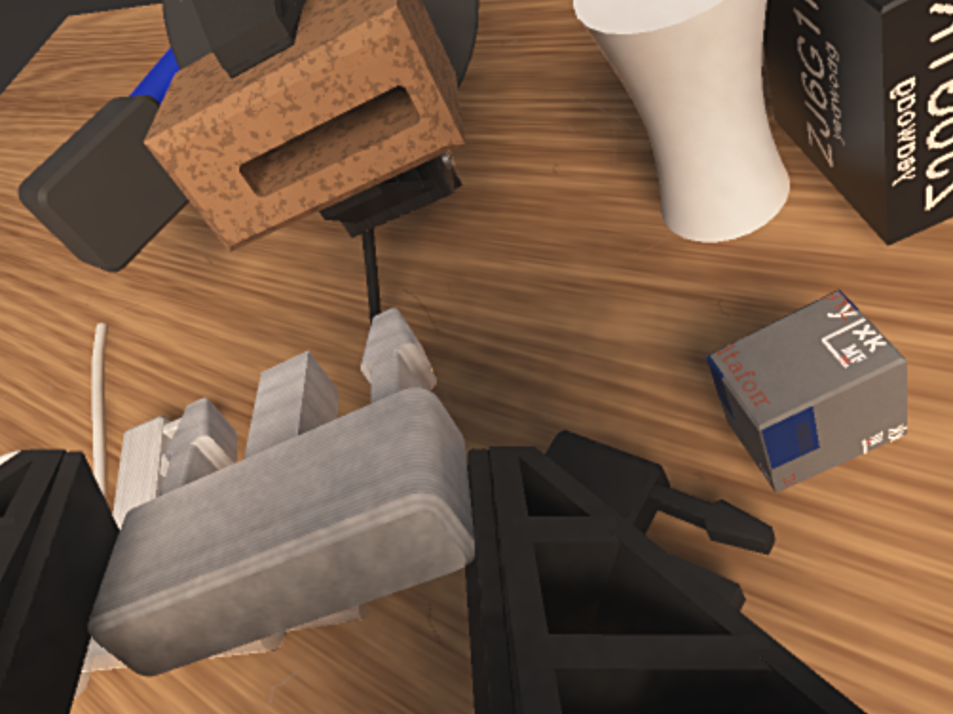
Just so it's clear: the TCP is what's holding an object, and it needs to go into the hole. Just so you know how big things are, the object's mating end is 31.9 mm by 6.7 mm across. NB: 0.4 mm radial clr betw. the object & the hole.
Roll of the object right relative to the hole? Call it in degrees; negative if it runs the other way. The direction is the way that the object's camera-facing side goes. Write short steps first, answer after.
Across its leading end, its midline runs from [201, 425] to [410, 328]
Matched to the hole, that would run from [199, 423] to [412, 331]
So it's rolled about 2° left
=> -2
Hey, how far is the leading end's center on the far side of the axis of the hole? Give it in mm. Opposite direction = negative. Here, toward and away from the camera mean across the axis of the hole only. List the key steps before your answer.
Leading end at [300, 379], hole at [327, 144]
Gap along the axis ≈ 59.4 mm
Pushed straight in, it lands at [330, 133]
Its miss has a component of 11.5 px toward the camera
Scale that way ≈ 5.42 px/mm
Offset = 11.5 / 5.42 = 2.1 mm
=> -2.1
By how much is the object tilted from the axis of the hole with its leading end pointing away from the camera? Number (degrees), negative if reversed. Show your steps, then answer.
Leading end at [300, 379]
30 mm back along its center line: [272, 591]
If it were straight, that would be at [272, 615]
The difference has a component of 21.8 px toward the camera
At about 5.93 px/mm, that's 21.8 / 5.93 = 3.7 mm
Its tail end leans asin(3.7 / 30) = 7° that way, so its leading end points away from the camera
=> 7
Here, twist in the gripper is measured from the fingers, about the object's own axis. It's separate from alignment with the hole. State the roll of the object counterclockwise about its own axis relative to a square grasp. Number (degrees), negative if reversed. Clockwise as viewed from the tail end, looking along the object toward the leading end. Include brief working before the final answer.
Across its leading end, its midline runs from [201, 425] to [410, 328]
Square in the fingers, that would run from [178, 382] to [425, 376]
So it's rolled about 28° counterclockwise
=> 28
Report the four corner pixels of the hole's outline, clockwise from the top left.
[235, 166], [402, 82], [423, 121], [259, 199]
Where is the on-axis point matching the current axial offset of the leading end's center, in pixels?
[296, 391]
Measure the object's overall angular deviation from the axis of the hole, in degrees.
7 deg
